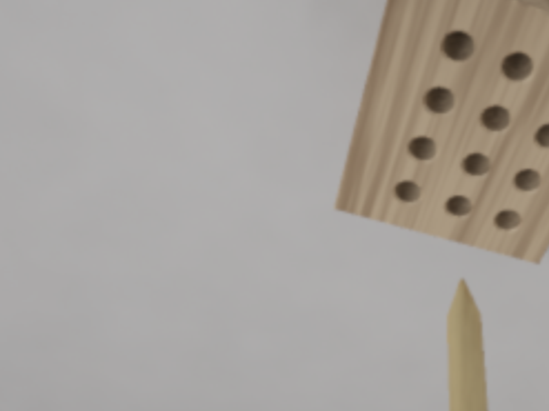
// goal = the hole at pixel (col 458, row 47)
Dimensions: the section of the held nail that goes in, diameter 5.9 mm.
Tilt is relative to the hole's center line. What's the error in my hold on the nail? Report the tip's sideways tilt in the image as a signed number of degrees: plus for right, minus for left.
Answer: -3.6°

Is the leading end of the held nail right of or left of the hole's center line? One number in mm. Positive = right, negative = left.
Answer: 3.4

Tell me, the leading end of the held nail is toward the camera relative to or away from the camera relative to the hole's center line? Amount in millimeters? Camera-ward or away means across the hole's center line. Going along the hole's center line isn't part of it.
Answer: 8.8 mm away

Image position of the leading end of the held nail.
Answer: (462, 280)

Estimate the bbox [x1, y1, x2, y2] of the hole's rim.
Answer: [443, 32, 474, 62]

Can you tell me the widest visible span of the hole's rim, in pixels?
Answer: 32

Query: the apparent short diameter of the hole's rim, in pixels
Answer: 30

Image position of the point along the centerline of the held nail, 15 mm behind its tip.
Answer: (465, 346)

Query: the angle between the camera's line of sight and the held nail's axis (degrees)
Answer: 45.9

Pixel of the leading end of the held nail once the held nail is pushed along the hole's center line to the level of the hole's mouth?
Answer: (469, 80)
